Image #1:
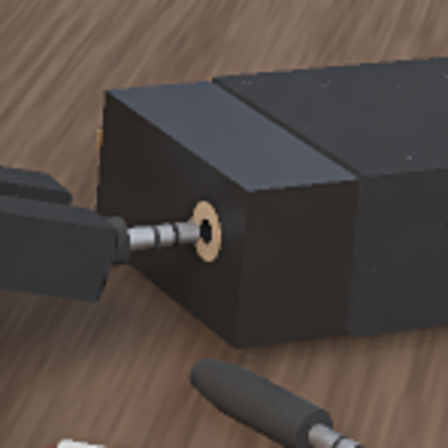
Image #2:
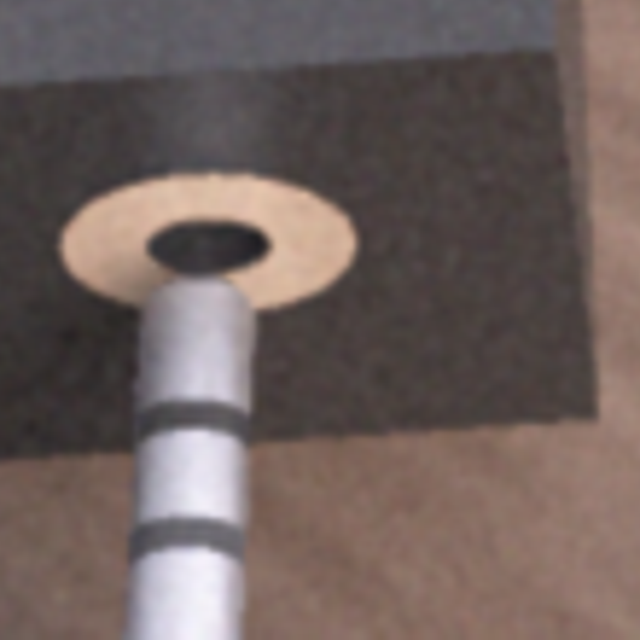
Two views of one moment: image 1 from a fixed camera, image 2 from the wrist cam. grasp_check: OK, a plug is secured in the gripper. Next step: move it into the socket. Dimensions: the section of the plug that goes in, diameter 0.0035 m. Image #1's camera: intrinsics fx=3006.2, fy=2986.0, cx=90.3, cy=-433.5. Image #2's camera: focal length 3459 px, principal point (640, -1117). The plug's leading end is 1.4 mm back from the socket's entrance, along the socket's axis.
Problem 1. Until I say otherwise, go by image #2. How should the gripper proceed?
It's lined up and straight, so push it straight in.
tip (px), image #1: (197, 231)
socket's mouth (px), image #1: (206, 231)
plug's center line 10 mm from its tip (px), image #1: (142, 238)
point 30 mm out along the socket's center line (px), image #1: (37, 250)
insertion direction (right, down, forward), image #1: [0.89, 0.00, 0.45]
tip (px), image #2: (198, 289)
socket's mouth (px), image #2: (209, 245)
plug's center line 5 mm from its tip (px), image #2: (191, 448)
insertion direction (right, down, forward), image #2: [-0.05, -0.68, 0.73]
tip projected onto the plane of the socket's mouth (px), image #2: (200, 246)
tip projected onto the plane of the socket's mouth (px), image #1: (205, 230)
